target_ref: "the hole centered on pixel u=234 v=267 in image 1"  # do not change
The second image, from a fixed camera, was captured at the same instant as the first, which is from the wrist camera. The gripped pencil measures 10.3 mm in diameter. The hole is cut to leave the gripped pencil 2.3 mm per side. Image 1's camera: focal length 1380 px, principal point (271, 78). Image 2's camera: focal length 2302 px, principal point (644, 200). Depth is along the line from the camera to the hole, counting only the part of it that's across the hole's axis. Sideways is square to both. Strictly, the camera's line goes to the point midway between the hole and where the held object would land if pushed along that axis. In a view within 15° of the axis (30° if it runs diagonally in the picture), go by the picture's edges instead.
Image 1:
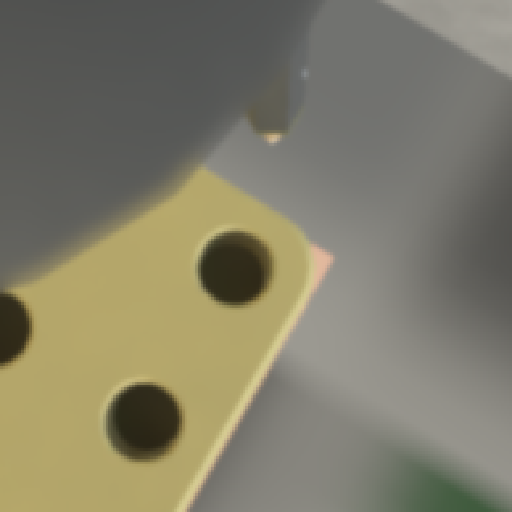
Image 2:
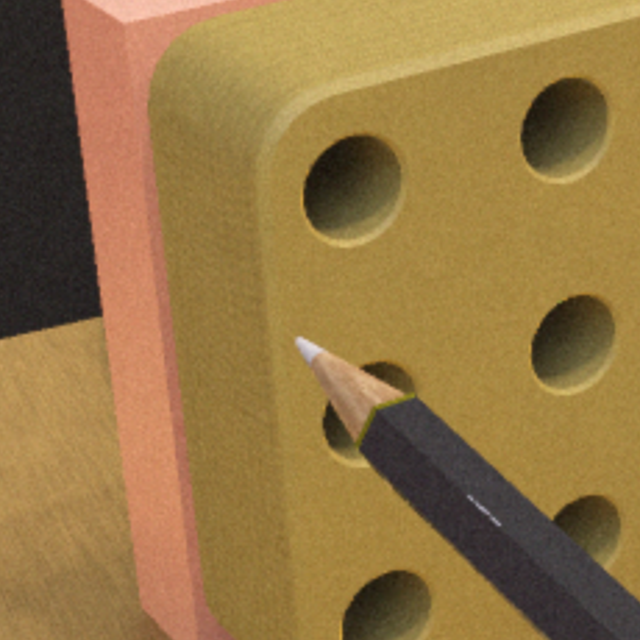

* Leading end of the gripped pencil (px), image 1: (272, 138)
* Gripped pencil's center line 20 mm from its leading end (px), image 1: (272, 113)
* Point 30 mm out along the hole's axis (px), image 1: (239, 256)
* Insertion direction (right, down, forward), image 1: [-0.05, 0.20, 0.98]
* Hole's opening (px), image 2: (355, 189)
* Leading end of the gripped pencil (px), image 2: (298, 341)
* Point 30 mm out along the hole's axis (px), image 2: (474, 266)
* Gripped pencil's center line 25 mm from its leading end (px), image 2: (399, 437)
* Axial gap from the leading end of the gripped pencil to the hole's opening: 24.1 mm
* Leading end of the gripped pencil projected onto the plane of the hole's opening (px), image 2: (211, 273)
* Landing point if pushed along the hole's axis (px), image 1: (265, 158)

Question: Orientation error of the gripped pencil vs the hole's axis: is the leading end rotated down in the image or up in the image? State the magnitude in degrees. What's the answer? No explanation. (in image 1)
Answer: 3° down

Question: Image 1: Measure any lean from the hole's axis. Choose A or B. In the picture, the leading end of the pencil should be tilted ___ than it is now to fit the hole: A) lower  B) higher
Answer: B

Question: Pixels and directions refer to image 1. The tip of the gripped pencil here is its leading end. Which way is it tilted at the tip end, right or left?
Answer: right

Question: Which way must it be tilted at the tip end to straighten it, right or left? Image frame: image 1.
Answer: left

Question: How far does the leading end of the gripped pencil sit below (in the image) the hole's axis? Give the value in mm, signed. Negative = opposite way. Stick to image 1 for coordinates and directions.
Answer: -21.6

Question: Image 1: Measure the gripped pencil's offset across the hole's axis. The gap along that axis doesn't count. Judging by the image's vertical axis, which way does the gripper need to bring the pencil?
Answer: Down

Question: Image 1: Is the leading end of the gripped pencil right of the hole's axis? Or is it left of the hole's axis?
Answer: Right

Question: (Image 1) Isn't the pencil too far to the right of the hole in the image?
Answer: Yes
